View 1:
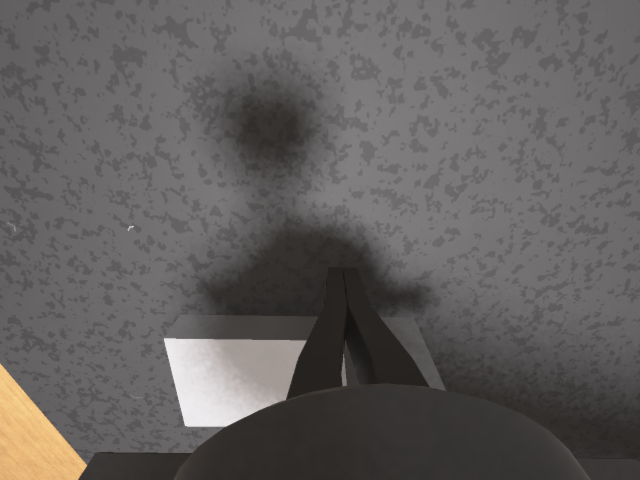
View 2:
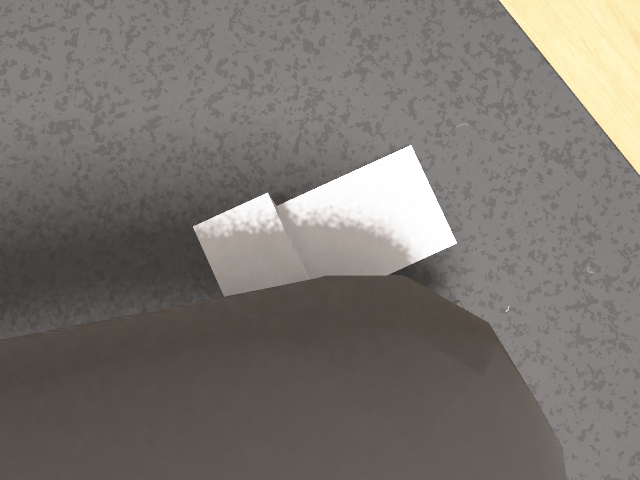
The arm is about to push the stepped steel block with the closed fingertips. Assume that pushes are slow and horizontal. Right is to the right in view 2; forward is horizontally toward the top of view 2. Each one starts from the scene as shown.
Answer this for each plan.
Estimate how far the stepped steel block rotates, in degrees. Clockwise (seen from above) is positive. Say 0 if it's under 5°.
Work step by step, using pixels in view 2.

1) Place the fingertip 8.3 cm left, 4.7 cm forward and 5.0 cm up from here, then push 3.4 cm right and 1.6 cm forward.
Center of mass: (299, 254)
Path: (162, 253) to (238, 219)
Looking along the push, its line passes 2.5 cm left of the center of mass.
Pushing on the left turns it clockwise.
Answer: 13

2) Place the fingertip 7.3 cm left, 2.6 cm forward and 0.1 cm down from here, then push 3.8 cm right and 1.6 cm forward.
Center of mass: (299, 254)
Path: (205, 297) to (277, 266)
Looking along the push, its line passes 0.1 cm right of the center of mass.
That leaves almost no lever to turn it.
Answer: 0

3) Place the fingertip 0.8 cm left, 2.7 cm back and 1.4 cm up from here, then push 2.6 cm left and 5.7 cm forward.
Center of mass: (299, 254)
Path: (327, 404) to (275, 289)
Looking along the push, its line passes 1.9 cm left of the center of mass.
Pushing on the left turns it clockwise.
Answer: 10

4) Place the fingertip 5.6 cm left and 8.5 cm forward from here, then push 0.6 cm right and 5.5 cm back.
Center of mass: (299, 254)
Path: (237, 184) to (247, 288)
Looking along the push, its line passes 3.0 cm right of the center of mass.
Pushing on the right turns it counterclockwise.
Answer: -32

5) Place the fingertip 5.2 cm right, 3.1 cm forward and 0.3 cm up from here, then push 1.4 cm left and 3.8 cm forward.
Center of mass: (299, 254)
Path: (441, 286) to (413, 214)
Looking along the push, its line passes 6.3 cm right of the center of mass.
Pushing on the right turns it counterclockwise.
Answer: -22

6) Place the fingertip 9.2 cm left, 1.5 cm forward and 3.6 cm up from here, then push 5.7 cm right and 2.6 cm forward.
Center of mass: (299, 254)
Path: (149, 322) to (269, 267)
Looking along the push, its line passes 0.1 cm right of the center of mass.
That leaves almost no lever to turn it.
Answer: 0
